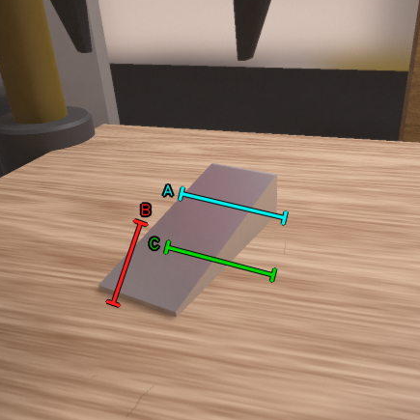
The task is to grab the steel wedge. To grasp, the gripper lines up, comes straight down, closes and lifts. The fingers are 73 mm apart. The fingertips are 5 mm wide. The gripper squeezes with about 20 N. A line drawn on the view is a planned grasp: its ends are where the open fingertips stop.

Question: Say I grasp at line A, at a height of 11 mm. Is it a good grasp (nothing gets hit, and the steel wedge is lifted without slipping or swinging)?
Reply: Yes.
